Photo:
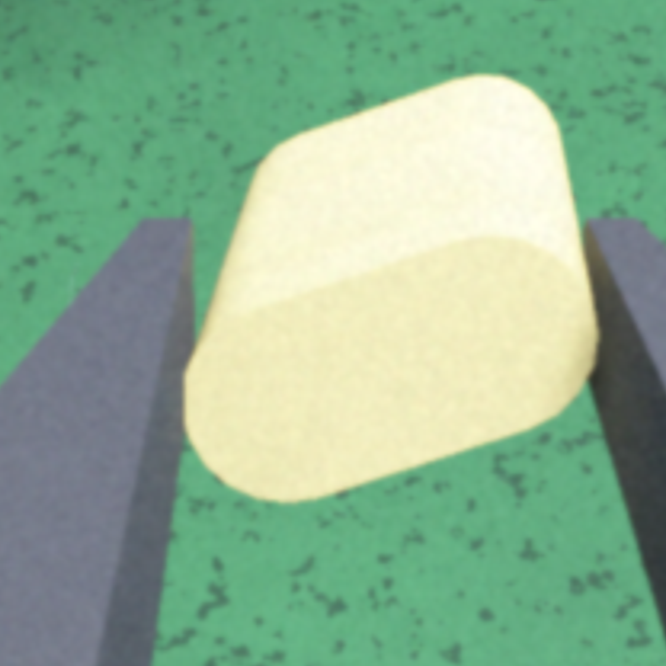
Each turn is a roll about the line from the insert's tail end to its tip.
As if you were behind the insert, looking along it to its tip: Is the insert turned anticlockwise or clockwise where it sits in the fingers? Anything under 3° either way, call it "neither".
Anticlockwise
